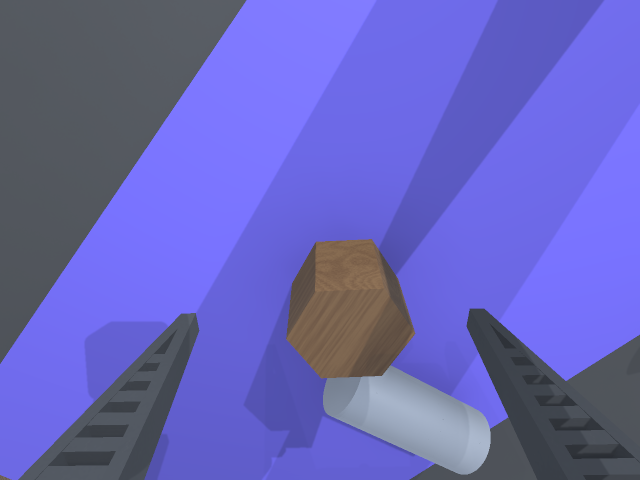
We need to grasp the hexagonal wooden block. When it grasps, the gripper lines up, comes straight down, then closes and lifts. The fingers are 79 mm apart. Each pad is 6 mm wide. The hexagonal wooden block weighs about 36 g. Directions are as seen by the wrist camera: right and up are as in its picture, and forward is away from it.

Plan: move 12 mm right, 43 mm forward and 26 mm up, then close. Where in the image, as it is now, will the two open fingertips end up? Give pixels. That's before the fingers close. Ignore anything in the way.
(261, 235) and (459, 232)

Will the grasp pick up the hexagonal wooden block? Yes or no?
No
